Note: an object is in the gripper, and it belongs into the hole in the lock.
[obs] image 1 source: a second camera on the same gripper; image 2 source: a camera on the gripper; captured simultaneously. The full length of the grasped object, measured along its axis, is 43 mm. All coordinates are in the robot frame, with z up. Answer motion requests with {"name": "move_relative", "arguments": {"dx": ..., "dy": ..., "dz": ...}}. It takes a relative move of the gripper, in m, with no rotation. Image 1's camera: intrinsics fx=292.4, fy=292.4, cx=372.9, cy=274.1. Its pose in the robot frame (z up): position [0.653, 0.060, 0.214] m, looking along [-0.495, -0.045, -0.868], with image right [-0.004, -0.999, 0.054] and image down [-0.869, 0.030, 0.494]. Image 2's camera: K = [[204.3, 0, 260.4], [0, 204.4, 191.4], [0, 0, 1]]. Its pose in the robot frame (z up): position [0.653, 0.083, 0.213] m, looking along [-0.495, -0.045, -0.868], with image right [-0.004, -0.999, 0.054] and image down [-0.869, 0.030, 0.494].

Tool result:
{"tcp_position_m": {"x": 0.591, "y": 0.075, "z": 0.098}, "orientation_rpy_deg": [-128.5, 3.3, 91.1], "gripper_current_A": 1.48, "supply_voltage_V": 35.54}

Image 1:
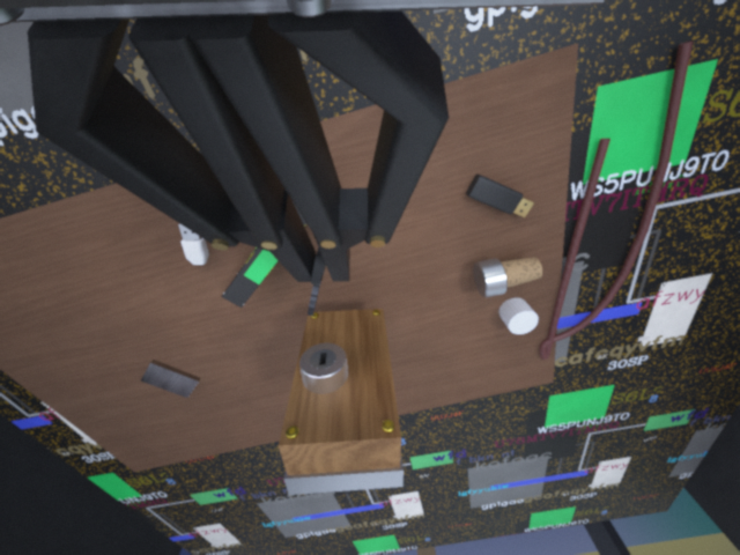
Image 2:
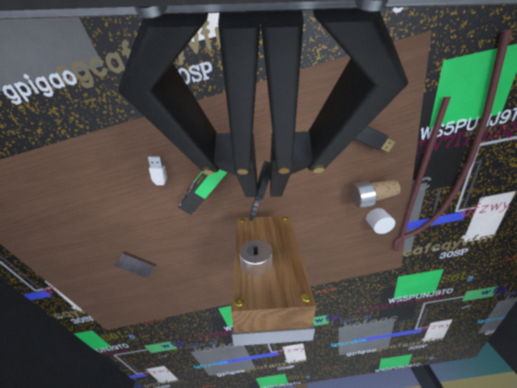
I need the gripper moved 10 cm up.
{"name": "move_relative", "arguments": {"dx": 0.000, "dy": 0.000, "dz": 0.100}}
